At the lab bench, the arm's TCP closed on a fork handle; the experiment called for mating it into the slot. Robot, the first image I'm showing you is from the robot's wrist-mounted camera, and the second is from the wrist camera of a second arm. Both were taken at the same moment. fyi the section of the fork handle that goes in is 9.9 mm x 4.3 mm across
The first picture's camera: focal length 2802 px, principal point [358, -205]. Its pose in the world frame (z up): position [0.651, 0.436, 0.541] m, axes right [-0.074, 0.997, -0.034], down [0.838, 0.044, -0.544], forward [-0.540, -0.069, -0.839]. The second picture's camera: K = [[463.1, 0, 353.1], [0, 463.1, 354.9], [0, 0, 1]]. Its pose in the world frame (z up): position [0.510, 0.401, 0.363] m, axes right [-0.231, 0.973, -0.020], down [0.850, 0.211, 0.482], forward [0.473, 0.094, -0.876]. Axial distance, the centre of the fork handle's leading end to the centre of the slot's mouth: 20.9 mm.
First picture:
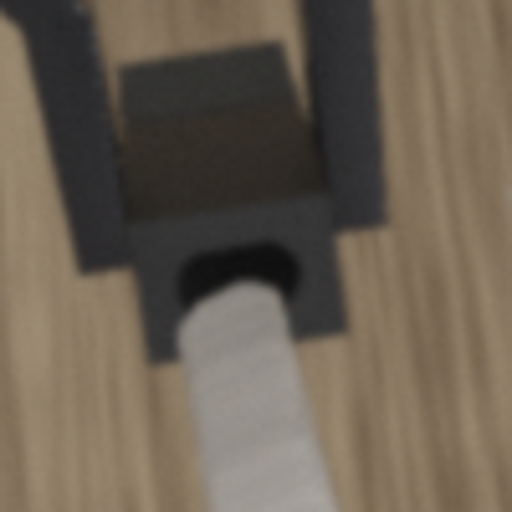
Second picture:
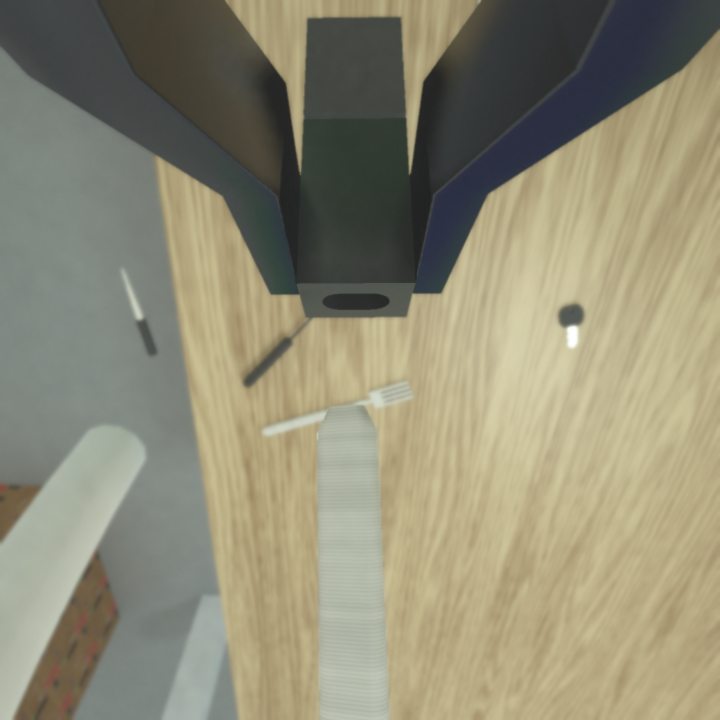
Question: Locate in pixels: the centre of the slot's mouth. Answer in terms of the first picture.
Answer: [238, 280]
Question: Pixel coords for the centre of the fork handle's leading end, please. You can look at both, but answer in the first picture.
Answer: [226, 304]
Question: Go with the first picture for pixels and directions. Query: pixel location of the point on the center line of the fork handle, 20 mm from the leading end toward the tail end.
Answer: [246, 396]
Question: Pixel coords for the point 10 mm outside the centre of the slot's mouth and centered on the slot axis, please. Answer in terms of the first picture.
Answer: [244, 313]
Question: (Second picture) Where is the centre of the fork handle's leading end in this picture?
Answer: [346, 406]
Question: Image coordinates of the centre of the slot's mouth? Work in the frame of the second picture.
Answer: [355, 302]
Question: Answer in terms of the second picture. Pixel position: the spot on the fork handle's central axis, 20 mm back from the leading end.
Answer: [349, 538]
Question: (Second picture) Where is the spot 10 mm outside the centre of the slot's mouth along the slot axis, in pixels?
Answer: [356, 352]
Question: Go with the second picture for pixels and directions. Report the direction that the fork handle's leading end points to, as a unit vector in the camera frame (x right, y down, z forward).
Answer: [-0.03, -0.96, 0.26]
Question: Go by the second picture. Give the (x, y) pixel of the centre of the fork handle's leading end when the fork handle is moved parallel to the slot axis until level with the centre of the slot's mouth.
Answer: [346, 289]
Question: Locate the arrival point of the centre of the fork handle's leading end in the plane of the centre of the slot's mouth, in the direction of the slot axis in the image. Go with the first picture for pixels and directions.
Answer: [214, 234]
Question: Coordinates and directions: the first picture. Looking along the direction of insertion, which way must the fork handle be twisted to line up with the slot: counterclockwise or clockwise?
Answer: clockwise
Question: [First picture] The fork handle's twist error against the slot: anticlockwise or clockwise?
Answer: The twist error is anticlockwise.
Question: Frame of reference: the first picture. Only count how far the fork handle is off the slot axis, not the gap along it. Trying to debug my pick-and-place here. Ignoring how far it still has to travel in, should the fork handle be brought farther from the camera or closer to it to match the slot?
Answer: Farther
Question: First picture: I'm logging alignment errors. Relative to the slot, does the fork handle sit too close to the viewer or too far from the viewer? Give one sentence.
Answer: It sits too close to the viewer.
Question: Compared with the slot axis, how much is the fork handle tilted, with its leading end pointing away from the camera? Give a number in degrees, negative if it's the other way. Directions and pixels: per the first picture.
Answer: -4
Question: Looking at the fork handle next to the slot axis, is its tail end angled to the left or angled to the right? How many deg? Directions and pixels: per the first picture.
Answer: right, 1°
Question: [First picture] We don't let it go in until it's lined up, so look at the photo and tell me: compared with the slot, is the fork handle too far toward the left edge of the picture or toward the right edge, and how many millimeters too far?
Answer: Toward the left edge, 1.6 mm
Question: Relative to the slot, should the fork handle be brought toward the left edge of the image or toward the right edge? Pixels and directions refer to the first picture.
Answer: It should be brought toward the right edge.
